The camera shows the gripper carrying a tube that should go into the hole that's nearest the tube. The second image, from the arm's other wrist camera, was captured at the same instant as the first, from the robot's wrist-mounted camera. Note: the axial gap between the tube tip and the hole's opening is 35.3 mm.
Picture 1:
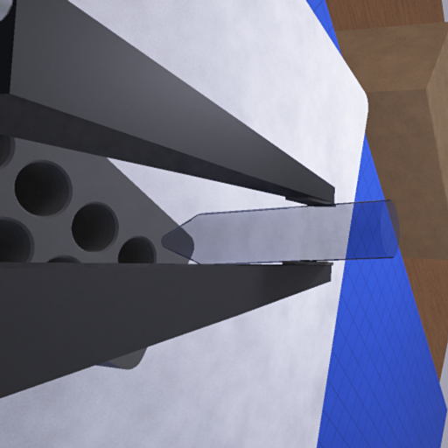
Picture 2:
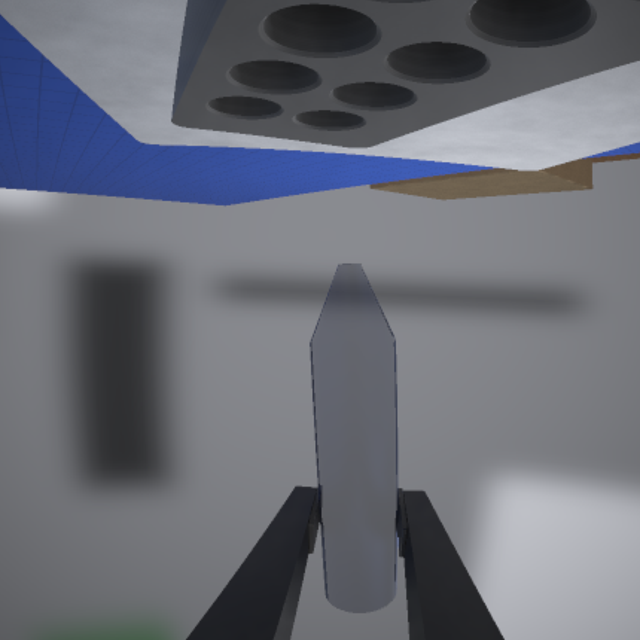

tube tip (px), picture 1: (165, 241)
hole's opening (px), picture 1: (96, 228)
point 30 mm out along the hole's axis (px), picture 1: (165, 230)
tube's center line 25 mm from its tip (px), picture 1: (231, 237)
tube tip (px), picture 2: (349, 263)
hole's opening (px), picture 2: (373, 97)
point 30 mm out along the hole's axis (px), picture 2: (369, 237)
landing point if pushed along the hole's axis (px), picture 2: (355, 89)
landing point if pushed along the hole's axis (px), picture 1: (82, 237)
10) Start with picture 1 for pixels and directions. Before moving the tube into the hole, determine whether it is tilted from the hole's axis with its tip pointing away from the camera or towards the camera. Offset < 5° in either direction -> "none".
none
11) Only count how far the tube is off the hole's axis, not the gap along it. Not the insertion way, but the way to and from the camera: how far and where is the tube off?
5 mm too close to the camera
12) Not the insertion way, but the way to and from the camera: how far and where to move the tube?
5 mm farther from the camera
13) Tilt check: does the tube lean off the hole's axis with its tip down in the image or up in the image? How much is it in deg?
5° down
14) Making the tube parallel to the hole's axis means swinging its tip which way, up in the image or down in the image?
up
